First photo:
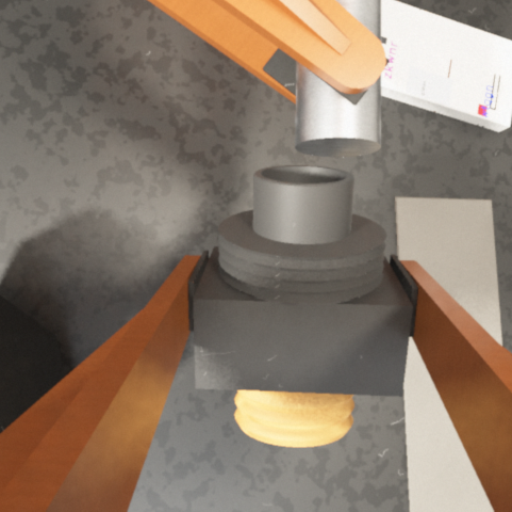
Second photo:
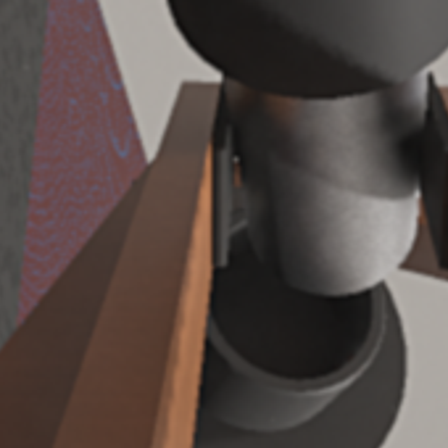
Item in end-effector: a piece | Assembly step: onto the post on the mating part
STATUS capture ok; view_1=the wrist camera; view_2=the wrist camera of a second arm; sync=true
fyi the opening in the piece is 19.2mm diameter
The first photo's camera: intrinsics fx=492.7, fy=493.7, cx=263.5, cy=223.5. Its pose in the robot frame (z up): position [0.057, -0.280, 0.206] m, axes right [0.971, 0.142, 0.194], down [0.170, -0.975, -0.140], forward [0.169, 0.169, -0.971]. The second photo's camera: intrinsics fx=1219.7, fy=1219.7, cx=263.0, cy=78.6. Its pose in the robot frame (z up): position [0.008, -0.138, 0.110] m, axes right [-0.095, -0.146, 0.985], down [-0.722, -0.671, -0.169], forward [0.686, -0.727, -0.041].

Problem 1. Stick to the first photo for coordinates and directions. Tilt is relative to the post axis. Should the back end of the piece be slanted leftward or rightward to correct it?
It should be slanted rightward.
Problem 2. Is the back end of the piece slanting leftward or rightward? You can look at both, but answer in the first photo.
It slants leftward.
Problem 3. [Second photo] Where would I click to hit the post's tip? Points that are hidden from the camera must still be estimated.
(331, 217)
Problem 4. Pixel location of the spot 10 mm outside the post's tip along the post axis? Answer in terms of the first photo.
(336, 194)
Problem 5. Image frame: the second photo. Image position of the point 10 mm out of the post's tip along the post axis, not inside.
(333, 259)
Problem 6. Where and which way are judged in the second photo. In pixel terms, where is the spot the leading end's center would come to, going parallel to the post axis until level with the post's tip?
(288, 272)
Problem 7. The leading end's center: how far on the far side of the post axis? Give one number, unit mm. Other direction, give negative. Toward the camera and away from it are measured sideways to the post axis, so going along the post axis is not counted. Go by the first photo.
3.4
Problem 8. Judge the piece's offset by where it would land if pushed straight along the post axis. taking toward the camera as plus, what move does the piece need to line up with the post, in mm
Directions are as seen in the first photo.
+3.4 mm
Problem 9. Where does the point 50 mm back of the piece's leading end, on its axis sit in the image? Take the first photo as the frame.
(295, 369)
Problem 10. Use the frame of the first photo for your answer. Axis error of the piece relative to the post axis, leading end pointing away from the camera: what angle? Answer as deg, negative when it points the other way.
-22
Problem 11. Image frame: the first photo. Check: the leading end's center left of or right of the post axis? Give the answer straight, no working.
left
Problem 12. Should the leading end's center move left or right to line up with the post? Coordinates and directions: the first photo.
right
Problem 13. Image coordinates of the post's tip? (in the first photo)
(337, 148)
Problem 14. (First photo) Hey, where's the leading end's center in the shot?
(303, 174)
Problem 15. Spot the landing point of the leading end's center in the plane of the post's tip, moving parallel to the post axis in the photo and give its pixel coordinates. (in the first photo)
(304, 151)
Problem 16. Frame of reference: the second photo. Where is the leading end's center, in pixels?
(290, 293)
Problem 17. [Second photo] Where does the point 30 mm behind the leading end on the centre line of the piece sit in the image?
(215, 384)
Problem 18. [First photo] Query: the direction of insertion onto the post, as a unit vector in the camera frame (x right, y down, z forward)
[0.02, -1.00, 0.08]
